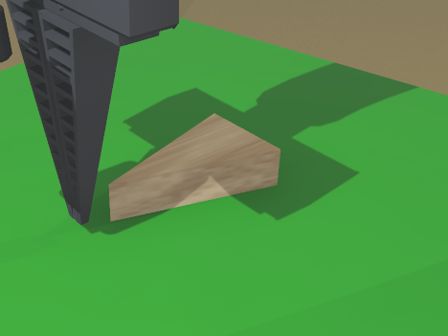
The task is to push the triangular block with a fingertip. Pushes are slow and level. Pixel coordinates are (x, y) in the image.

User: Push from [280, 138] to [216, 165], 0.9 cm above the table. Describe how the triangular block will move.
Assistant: It slides along with almost no turn.
